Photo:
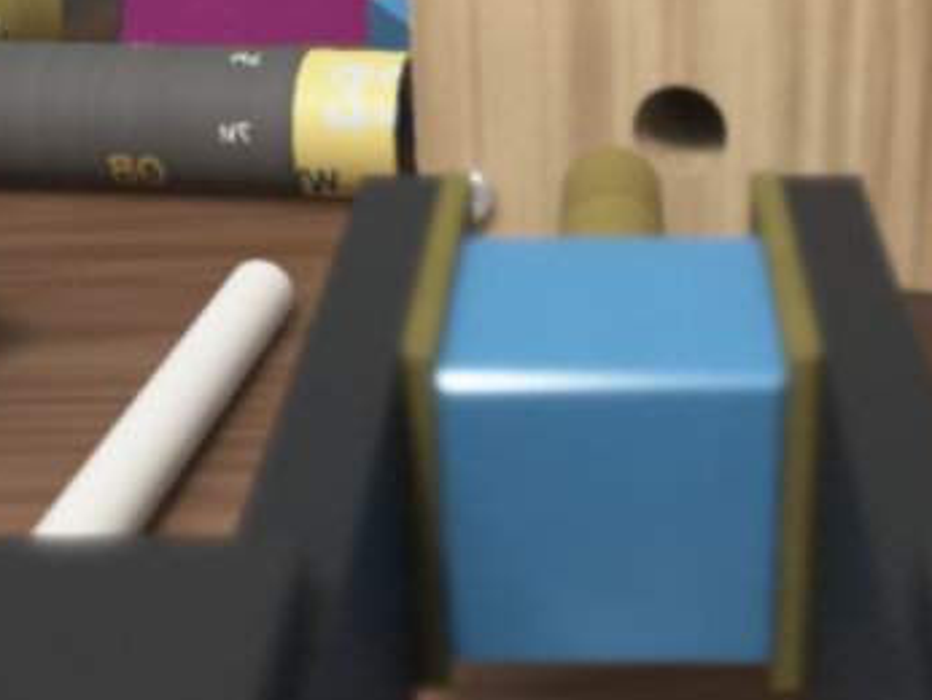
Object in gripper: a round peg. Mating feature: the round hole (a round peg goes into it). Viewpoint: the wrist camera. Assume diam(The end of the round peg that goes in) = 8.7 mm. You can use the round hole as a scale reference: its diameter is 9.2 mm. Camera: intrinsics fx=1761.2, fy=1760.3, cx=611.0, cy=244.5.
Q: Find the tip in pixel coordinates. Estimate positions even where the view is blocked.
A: (611, 189)

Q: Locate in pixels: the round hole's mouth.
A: (679, 131)

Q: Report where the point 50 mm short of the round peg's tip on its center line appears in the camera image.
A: (611, 493)

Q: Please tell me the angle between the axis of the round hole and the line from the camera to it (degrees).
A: 24°

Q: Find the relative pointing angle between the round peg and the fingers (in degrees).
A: 0°

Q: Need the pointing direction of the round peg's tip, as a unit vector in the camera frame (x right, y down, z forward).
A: [0.00, -0.40, 0.92]

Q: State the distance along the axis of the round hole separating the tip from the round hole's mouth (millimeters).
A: 16 mm

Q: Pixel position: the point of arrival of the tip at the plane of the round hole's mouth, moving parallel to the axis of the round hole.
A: (652, 127)

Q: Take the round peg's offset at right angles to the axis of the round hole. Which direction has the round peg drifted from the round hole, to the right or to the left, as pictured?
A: It has drifted to the left.

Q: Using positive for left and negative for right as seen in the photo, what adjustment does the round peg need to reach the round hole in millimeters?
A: -3 mm

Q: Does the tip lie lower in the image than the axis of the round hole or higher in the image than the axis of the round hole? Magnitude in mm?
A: 0 mm

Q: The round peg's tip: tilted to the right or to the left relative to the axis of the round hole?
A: left

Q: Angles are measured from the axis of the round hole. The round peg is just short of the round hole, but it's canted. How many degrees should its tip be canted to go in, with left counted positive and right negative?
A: -14°
